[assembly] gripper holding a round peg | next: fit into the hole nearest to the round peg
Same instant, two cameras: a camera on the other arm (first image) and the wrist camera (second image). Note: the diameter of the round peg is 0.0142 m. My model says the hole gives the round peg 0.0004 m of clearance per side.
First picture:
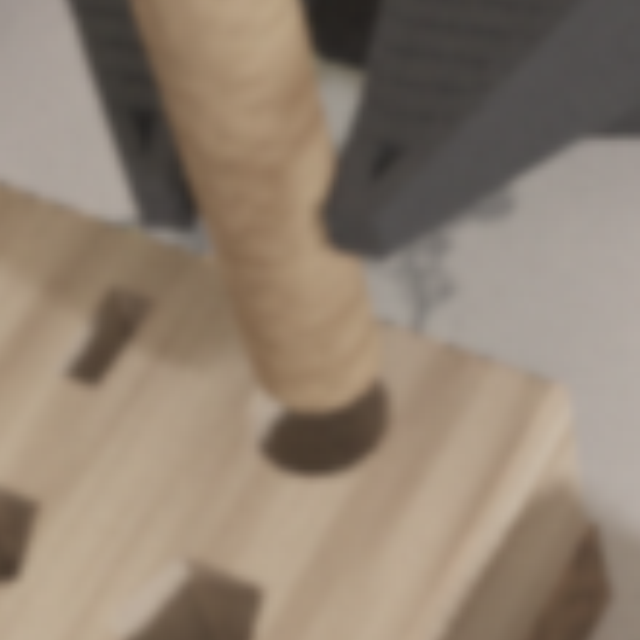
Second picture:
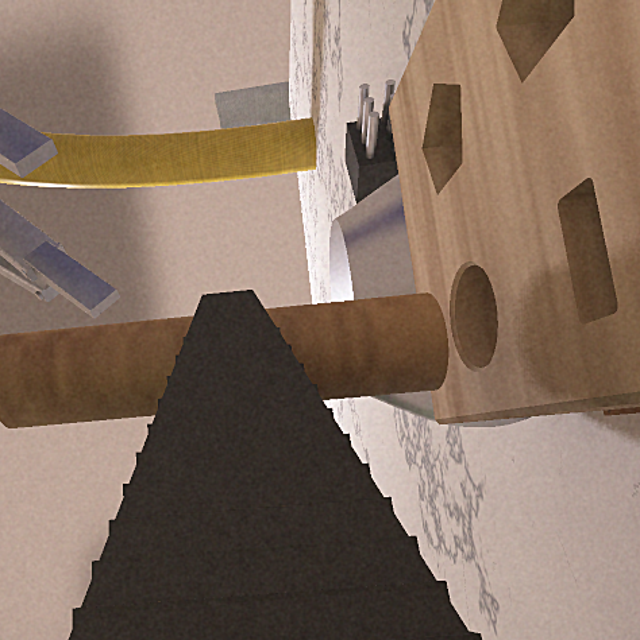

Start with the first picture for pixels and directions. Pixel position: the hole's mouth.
(319, 416)

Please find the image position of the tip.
(316, 356)

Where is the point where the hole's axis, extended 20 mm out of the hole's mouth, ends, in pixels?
(287, 306)

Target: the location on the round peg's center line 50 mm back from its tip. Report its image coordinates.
(224, 31)

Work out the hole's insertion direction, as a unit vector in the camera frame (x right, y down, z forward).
[0.05, 0.47, 0.88]

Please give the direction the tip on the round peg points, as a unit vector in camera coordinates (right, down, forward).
[0.06, 0.47, 0.88]

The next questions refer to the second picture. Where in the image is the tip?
(429, 341)

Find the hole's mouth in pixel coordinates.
(471, 317)

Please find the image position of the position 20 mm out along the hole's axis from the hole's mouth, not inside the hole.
(333, 330)

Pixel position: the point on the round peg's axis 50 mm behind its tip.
(89, 373)

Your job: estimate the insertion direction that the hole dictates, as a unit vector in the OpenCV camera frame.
[0.99, -0.09, -0.05]

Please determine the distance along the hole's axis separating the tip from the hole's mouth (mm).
6.8 mm

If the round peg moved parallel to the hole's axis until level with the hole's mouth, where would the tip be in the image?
(477, 337)

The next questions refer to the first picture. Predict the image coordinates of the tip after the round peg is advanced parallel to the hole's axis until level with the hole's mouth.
(327, 392)

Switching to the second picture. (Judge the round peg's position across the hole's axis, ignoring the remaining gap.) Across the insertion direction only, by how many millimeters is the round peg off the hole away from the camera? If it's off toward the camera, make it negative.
-1.3 mm

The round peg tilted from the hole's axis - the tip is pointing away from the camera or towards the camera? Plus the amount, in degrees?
0°
